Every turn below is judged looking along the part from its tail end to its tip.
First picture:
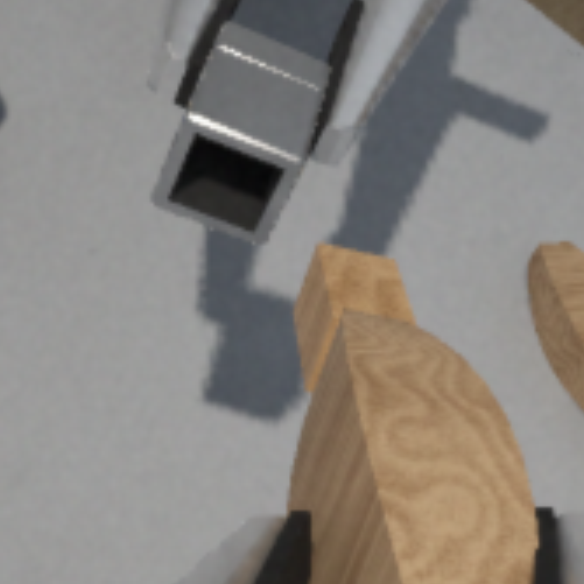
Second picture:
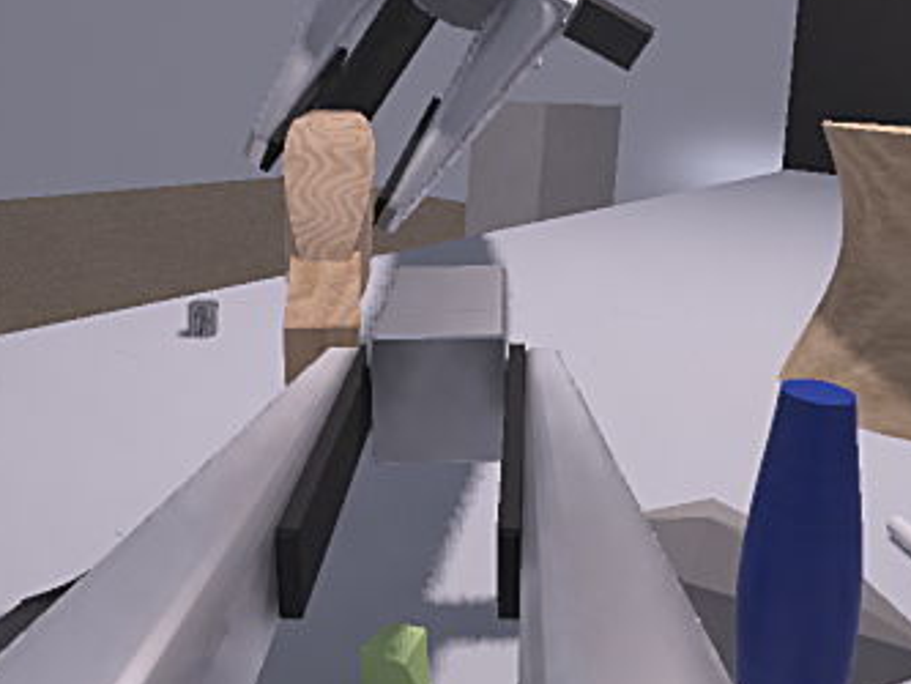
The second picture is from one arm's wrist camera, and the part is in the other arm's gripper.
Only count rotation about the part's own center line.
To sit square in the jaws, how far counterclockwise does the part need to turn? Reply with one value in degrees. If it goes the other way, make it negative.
23.3
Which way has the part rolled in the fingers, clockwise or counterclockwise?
Clockwise
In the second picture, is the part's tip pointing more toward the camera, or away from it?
Toward
